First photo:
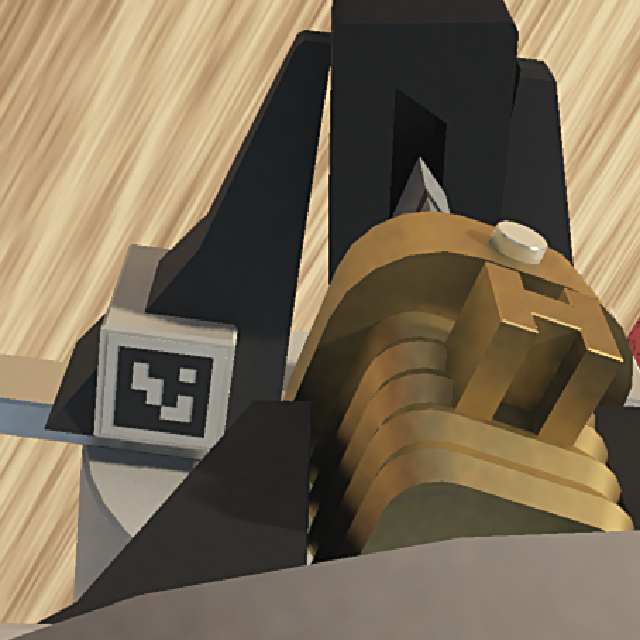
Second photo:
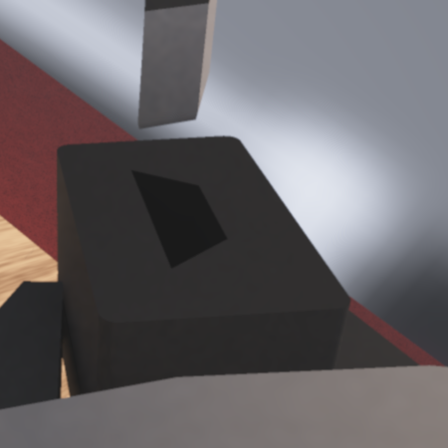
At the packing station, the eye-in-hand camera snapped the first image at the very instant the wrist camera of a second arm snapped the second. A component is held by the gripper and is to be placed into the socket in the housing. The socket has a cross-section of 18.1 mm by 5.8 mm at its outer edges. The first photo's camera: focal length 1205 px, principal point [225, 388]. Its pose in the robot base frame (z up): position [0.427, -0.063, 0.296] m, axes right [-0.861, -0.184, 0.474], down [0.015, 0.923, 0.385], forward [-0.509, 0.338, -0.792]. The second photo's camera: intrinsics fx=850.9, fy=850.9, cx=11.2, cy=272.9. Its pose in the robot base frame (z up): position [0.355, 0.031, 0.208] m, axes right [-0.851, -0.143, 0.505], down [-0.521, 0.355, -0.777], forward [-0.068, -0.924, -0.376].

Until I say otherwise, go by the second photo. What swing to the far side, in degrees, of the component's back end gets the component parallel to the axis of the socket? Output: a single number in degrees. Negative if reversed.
0
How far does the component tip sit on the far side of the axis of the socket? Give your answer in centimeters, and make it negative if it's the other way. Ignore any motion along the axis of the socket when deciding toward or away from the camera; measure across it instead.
-0.20
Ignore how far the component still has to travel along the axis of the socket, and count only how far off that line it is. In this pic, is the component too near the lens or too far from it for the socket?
Too near
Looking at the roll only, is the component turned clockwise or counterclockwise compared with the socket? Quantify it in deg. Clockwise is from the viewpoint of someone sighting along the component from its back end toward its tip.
20° clockwise
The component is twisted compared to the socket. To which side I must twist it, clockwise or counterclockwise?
Counterclockwise
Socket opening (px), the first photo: [417, 167]
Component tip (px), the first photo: [408, 224]
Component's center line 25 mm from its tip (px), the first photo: [427, 344]
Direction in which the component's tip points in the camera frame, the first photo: [0.06, -0.53, 0.85]
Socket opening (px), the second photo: [180, 212]
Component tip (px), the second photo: [177, 96]
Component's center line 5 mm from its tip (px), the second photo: [182, 35]
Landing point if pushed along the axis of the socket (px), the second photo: [167, 222]
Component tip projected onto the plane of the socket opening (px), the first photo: [402, 181]
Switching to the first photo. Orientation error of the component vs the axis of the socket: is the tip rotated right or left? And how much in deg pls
0°
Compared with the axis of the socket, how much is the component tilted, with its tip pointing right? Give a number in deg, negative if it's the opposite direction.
0
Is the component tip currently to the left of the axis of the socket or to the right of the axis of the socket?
Left
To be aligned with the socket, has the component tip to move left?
No
